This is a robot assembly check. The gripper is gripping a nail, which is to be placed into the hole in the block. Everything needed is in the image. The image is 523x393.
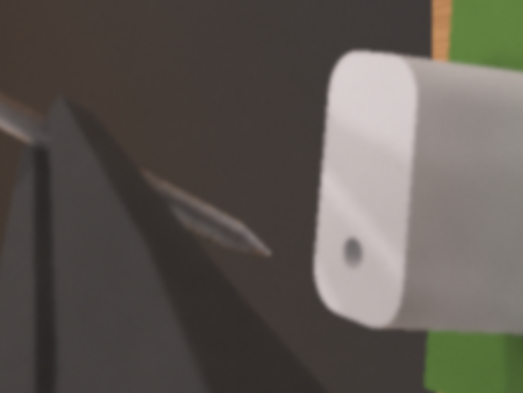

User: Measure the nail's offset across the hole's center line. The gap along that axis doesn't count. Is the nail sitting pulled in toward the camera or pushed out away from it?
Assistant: Pushed out away from the camera, 2.2 mm.
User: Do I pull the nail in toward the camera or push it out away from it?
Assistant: Pull it in toward the camera, 2.2 mm.
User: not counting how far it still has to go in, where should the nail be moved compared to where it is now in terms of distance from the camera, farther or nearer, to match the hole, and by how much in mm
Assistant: nearer, 2.2 mm
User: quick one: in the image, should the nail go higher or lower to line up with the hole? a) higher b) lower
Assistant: a
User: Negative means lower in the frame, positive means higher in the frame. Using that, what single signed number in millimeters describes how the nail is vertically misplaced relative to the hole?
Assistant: -0.8 mm
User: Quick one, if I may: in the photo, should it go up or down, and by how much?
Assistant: Up, 0.8 mm
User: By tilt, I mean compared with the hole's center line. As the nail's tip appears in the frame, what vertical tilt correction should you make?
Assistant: Tip tilted up
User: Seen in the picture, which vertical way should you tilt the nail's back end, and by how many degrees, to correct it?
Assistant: Down, 21°
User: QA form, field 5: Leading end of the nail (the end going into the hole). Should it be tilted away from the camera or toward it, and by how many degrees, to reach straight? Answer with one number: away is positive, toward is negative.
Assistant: 3°
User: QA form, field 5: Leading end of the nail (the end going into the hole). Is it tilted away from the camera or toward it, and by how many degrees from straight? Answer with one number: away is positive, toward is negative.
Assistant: -3°
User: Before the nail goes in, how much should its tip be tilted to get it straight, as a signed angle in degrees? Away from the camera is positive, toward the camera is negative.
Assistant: +3°
